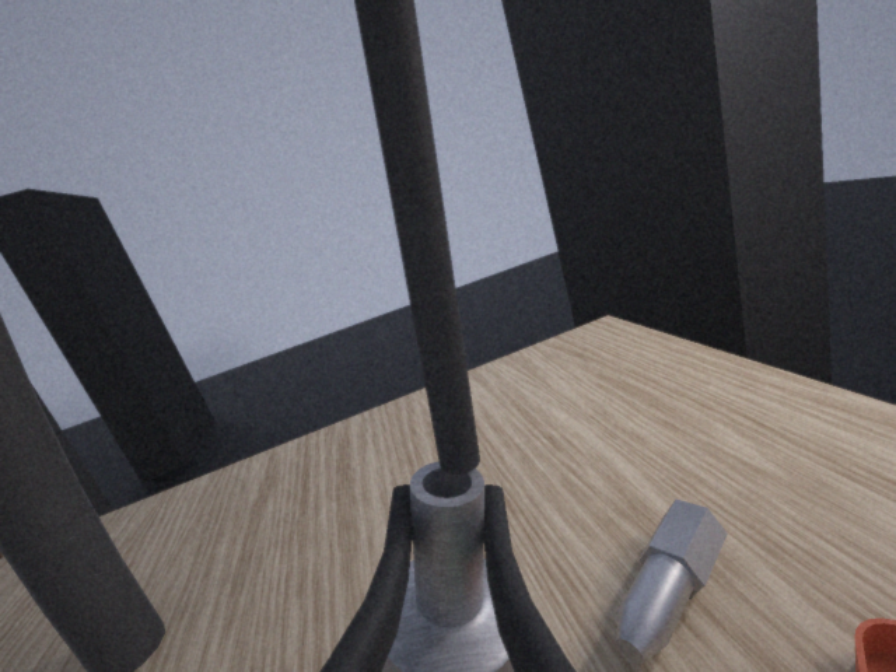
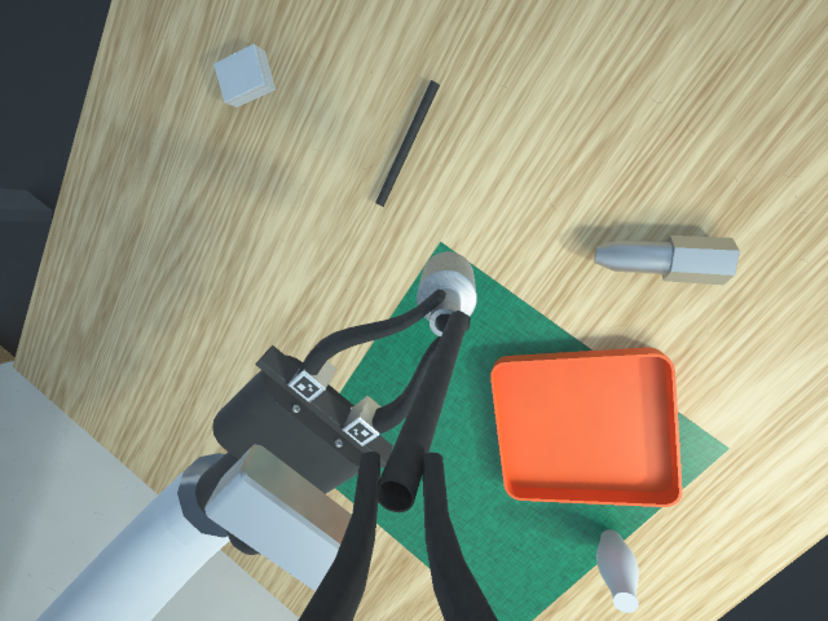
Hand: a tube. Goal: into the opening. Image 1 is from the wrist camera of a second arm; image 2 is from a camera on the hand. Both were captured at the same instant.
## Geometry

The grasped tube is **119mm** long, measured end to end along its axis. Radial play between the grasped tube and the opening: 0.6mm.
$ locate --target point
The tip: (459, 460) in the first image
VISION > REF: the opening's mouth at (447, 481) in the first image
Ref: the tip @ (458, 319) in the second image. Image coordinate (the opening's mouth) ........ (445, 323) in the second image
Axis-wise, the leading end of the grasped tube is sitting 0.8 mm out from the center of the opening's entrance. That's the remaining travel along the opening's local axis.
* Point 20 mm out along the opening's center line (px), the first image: (445, 395)
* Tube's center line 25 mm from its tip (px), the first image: (443, 359)
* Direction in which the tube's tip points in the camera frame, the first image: [0.14, 0.92, 0.35]
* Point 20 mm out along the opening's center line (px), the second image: (443, 340)
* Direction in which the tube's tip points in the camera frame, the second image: [0.22, -0.32, 0.92]
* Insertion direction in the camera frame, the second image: [0.09, -0.37, 0.92]
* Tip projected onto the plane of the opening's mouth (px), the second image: (458, 318)
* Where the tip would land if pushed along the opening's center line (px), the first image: (459, 463)
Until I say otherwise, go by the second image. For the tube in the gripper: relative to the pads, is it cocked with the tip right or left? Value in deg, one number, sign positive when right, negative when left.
14
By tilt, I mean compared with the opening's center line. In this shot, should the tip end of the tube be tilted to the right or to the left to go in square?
It should be tilted to the left.
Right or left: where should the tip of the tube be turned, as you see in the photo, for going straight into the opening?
left
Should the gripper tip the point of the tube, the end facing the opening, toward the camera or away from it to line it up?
Toward the camera
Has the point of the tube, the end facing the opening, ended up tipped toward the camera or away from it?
Away from it
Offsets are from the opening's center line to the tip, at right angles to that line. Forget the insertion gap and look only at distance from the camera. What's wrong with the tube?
Too close to the camera.
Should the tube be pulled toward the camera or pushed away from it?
pushed
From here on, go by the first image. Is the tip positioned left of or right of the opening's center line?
Right
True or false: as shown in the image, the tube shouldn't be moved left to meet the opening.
False
